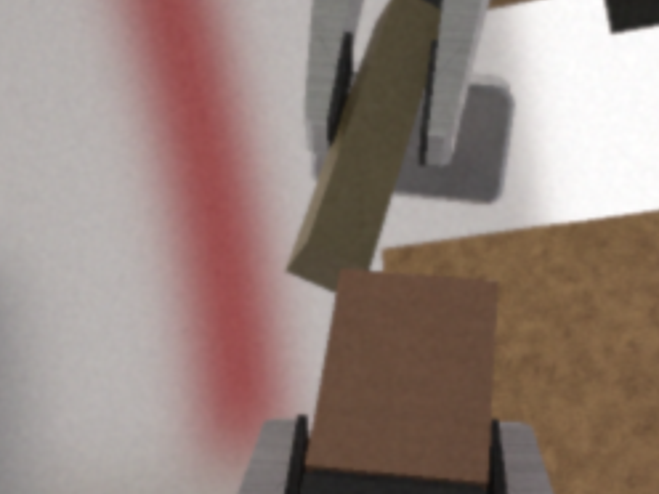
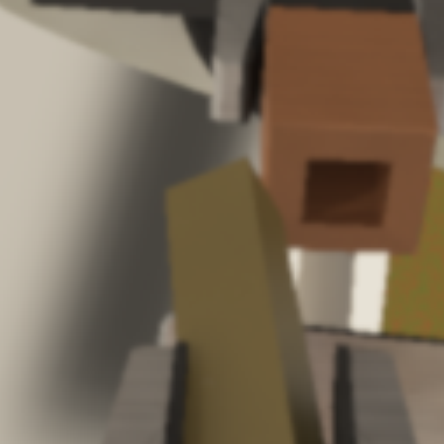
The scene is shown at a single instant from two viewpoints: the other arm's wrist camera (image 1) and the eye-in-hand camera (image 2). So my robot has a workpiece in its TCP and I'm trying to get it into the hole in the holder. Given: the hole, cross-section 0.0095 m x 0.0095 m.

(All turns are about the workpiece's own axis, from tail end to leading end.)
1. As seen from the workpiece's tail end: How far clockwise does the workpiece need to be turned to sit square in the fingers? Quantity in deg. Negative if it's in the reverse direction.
24
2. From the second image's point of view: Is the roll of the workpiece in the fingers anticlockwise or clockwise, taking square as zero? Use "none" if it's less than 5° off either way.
anticlockwise
